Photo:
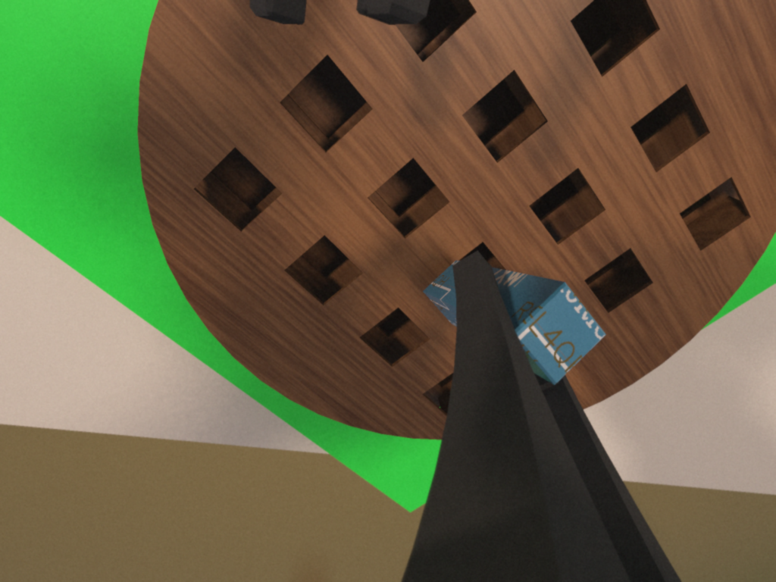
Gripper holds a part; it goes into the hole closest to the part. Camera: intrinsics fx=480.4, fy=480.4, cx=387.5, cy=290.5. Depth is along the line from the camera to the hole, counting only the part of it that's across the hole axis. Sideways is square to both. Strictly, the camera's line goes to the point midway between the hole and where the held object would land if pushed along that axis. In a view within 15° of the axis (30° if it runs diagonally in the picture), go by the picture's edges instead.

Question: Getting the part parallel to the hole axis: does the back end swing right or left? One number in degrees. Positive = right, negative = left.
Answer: -16

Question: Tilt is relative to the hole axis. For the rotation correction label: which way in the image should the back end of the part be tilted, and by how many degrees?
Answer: Left, 16°

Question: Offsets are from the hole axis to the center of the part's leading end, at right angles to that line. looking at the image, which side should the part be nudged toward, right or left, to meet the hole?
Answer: right

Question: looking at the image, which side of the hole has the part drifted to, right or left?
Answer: left

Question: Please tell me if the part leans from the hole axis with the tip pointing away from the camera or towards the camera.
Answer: away

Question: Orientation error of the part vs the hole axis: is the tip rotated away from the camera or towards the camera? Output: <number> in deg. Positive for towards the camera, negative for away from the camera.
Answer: -15
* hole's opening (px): (476, 276)
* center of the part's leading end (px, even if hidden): (453, 292)
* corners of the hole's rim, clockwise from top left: (439, 275), (482, 241), (513, 278), (470, 309)
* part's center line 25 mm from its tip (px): (480, 302)
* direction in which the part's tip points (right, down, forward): [-0.20, -0.13, 0.97]
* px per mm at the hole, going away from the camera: 2.3
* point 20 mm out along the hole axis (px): (490, 303)
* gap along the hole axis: 8.1 mm
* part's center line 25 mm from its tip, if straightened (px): (469, 329)
